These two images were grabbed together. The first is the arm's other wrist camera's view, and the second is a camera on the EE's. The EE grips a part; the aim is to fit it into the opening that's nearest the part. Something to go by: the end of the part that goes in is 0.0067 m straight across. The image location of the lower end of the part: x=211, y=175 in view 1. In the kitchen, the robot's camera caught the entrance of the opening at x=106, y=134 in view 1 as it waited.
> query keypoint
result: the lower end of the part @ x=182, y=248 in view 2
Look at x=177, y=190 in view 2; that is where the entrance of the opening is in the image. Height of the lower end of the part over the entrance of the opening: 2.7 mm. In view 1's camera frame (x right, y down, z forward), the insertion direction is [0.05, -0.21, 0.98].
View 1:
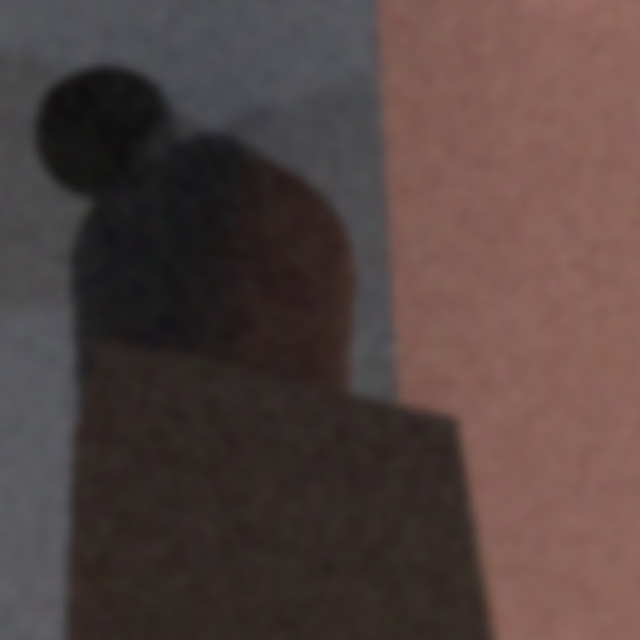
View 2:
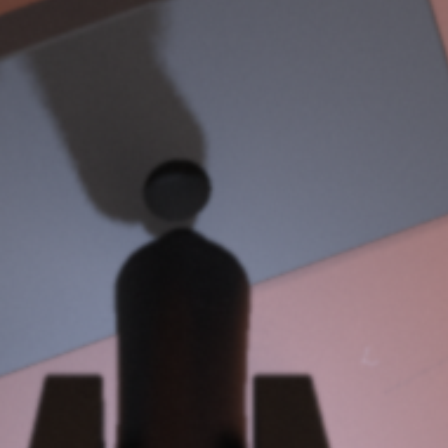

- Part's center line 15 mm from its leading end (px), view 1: x=212, y=331
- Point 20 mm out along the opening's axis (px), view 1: x=101, y=276
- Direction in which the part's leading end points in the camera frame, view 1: [0.05, -0.37, 0.93]
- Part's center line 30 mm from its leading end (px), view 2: x=181, y=406
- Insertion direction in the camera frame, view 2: [-0.10, -0.33, 0.94]
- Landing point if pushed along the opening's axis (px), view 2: x=178, y=236
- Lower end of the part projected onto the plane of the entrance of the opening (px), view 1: x=210, y=157
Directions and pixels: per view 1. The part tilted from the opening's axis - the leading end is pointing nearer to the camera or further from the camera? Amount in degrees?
Nearer, 10°
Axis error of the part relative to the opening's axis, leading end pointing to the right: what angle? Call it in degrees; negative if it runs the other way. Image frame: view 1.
+1
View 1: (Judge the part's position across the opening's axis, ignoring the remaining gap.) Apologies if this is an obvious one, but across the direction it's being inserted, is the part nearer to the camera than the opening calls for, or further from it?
further
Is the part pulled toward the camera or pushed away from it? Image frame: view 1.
pushed
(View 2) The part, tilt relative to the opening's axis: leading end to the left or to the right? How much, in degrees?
Right, 10°
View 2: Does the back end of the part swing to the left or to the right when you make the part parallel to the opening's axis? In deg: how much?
Right, 10°
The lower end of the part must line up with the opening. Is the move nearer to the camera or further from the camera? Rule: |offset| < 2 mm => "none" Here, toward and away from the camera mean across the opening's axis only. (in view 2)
Nearer
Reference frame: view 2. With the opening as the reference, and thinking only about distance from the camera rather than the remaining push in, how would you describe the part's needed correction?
Closer to the camera
